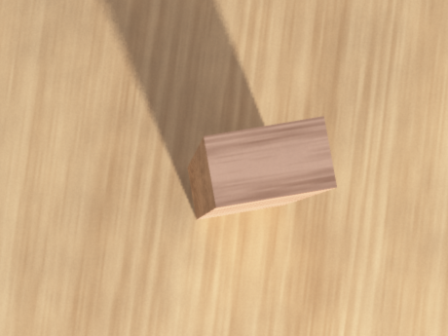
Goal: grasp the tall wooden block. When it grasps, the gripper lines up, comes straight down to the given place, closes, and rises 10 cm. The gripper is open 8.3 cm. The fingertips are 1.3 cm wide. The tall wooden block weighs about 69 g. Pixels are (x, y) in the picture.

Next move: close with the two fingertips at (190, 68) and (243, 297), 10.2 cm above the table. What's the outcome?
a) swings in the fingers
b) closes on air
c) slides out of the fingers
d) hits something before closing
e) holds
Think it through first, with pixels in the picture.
Way in: clear.
The fingers overlap it by 0.3 cm from their tips.
Width at the pads: 2.5 cm
Once gripped, the pads press on it head-on.
Weight: about 69 g
Center of mass: (250, 175), 1.8 cm horizontally from the middle of where it's gripped
The pads can hold that.
Answer: e
